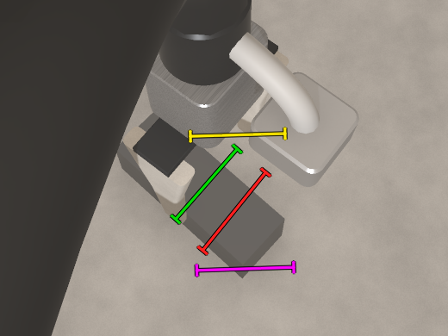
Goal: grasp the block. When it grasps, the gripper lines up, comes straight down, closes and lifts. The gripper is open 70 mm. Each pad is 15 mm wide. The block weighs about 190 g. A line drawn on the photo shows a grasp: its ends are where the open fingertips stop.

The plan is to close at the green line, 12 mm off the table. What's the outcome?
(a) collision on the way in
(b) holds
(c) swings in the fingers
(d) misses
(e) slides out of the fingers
b
